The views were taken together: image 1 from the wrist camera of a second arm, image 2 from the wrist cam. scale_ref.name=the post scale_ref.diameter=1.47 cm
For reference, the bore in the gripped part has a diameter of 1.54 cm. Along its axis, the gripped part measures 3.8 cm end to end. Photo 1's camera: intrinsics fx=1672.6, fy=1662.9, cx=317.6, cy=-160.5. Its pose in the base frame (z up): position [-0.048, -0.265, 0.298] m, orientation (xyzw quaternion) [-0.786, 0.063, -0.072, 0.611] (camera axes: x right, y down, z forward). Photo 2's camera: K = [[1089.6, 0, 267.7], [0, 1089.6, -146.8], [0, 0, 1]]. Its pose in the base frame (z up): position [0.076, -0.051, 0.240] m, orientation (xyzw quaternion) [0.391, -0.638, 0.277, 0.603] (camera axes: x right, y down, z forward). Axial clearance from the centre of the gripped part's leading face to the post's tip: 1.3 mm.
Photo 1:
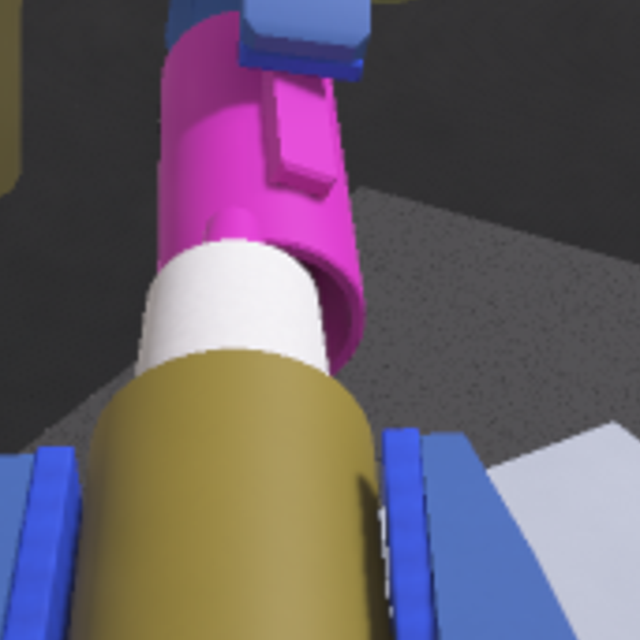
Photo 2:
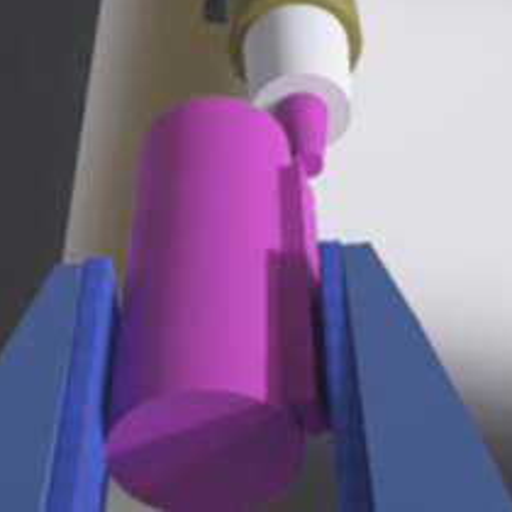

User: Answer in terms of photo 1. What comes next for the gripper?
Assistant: Shift the gripped part 2.4 mm left and 11.3 mm to the near side. Then push it straight on.
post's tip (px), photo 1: (233, 228)
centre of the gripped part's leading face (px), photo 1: (262, 324)
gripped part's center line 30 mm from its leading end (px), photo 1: (249, 124)
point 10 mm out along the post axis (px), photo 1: (233, 156)
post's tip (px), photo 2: (306, 165)
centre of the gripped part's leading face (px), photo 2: (214, 153)
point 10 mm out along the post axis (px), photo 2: (311, 226)
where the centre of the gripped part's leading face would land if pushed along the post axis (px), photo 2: (214, 146)
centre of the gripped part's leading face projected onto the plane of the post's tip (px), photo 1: (262, 335)
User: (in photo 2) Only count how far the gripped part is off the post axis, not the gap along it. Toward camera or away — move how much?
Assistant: 3.6 mm away from the camera.
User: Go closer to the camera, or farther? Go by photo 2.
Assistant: Farther.
